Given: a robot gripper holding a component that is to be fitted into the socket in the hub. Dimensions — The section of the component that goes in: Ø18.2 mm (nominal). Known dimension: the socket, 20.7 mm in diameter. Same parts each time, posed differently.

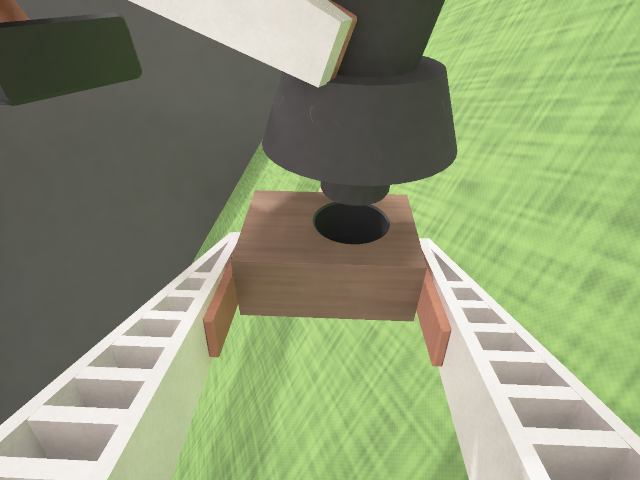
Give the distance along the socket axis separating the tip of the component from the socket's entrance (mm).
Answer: 10.6 mm

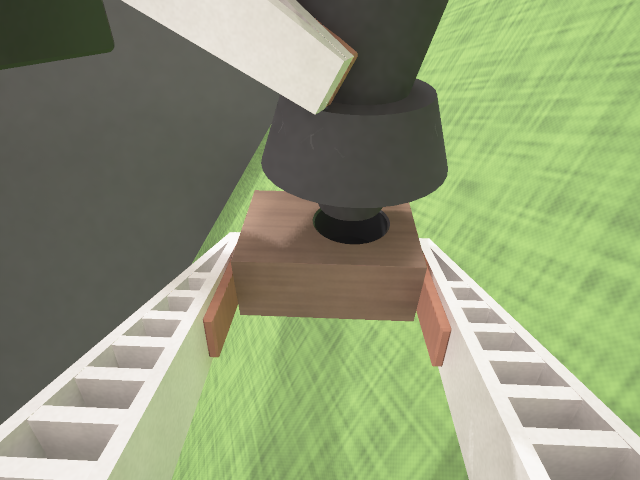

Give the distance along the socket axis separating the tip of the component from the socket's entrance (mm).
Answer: 5.4 mm

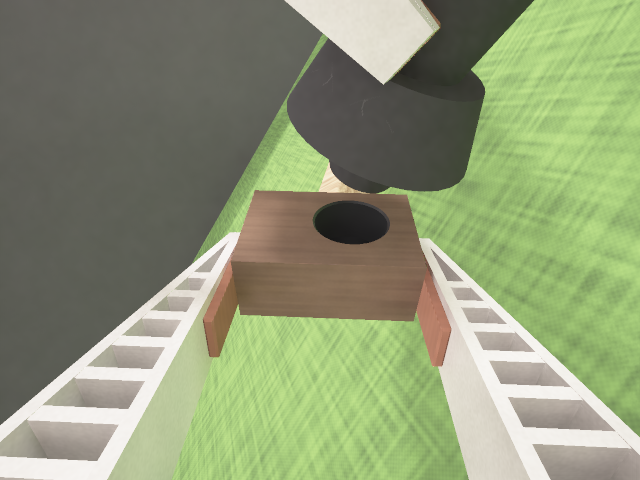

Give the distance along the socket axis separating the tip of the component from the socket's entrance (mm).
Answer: 13.2 mm

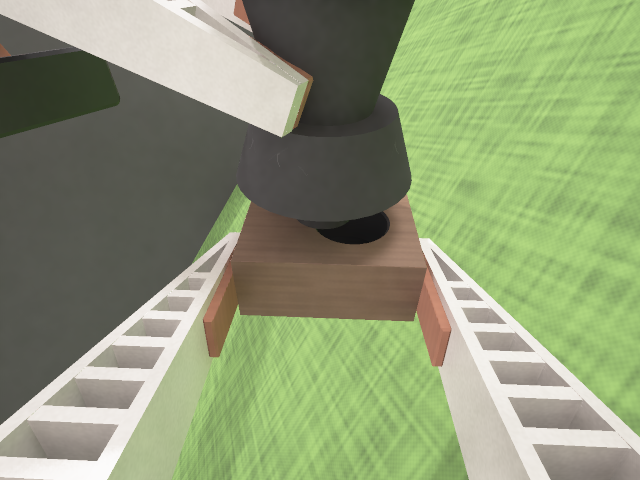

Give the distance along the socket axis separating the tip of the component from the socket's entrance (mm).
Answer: 0.4 mm

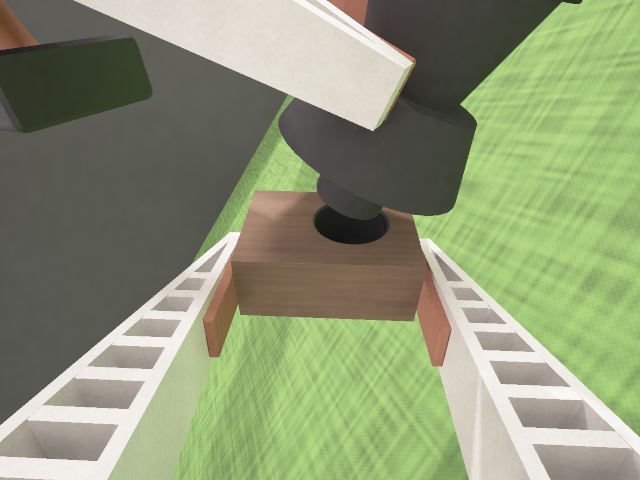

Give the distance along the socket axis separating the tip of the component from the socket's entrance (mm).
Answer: 9.0 mm

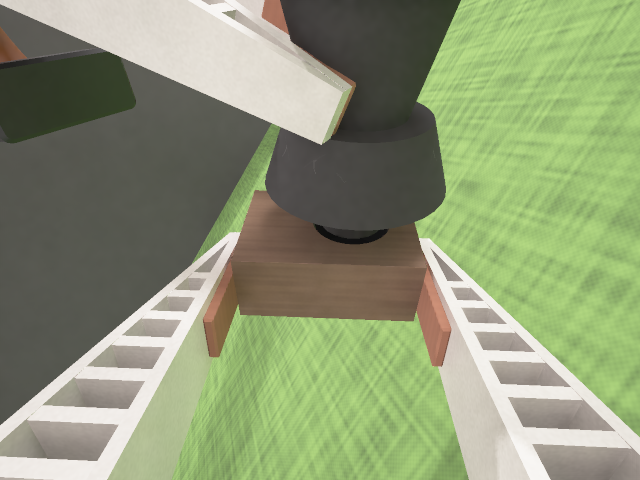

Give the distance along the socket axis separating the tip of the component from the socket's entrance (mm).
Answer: 0.2 mm

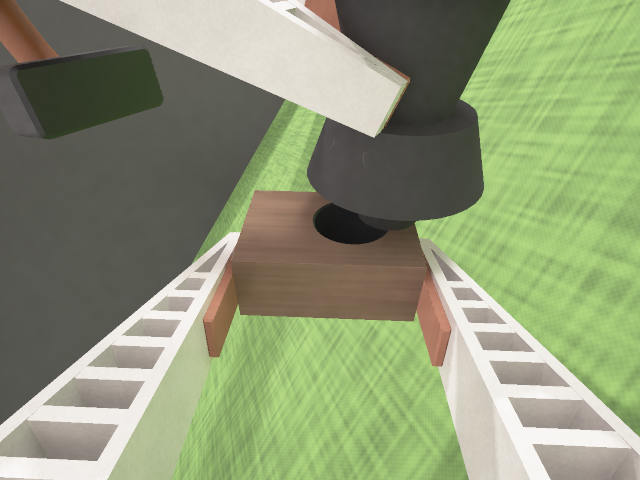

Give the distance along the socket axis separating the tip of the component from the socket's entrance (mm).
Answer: 0.2 mm

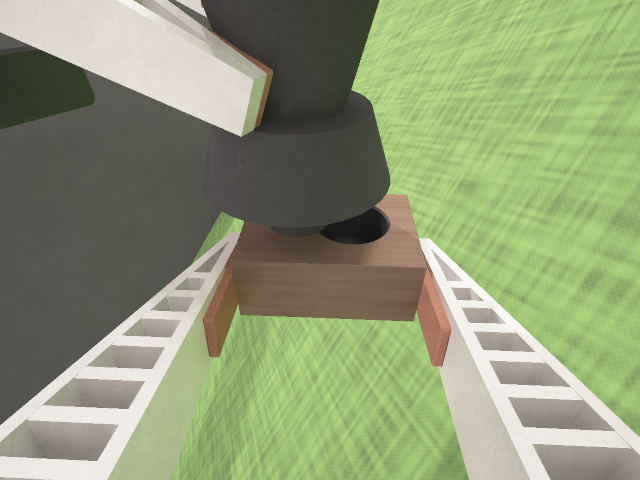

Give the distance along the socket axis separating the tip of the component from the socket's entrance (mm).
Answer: 2.9 mm
